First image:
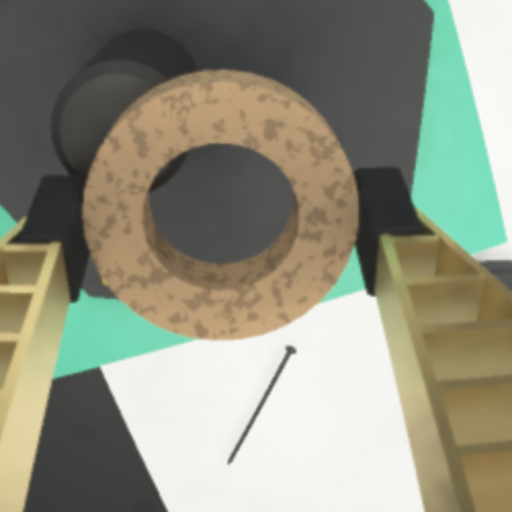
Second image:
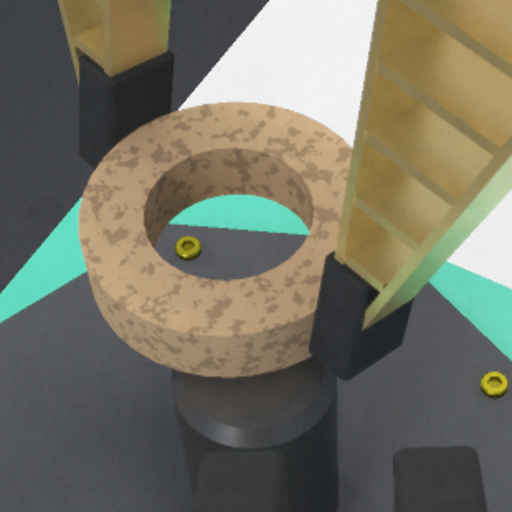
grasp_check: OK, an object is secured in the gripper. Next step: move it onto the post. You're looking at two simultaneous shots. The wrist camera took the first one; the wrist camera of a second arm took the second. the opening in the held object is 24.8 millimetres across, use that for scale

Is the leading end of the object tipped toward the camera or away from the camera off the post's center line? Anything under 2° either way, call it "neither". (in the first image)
neither
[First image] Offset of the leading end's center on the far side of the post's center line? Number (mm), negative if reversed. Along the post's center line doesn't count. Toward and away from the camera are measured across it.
6.7
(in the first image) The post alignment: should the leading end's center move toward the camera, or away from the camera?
Toward
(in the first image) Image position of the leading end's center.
(221, 197)
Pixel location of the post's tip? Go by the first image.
(118, 133)
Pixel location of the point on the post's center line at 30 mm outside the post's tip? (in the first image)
(89, 190)
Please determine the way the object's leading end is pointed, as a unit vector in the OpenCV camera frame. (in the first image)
[0.00, -0.25, 0.97]
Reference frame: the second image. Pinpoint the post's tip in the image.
(253, 369)
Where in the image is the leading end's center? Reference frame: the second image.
(234, 257)
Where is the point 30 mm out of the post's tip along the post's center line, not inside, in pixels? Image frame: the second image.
(240, 239)
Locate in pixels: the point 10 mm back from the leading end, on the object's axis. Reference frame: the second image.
(229, 215)
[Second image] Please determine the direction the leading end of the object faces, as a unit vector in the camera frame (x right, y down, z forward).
[0.01, 0.54, 0.84]
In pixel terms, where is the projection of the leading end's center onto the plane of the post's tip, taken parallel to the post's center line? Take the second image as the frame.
(234, 258)
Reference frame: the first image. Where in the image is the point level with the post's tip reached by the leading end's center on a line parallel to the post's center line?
(221, 196)
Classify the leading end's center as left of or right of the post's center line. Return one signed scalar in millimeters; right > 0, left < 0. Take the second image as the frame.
-1.1
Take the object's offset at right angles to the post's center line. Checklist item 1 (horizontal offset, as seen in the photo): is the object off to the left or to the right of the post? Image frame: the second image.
Left
